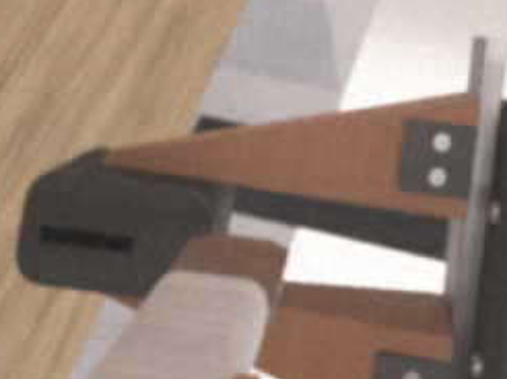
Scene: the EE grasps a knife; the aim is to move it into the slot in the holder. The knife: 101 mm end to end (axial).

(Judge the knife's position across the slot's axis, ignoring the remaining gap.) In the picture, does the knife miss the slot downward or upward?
It misses upward in the picture.
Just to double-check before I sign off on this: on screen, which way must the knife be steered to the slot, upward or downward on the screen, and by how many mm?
Downward, 5 mm
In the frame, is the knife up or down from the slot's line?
It's up from the line in the frame.
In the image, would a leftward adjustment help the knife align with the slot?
Yes
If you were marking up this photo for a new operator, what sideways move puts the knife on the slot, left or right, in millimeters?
Left, 39 mm
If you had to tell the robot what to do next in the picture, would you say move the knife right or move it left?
I'd say move it left.
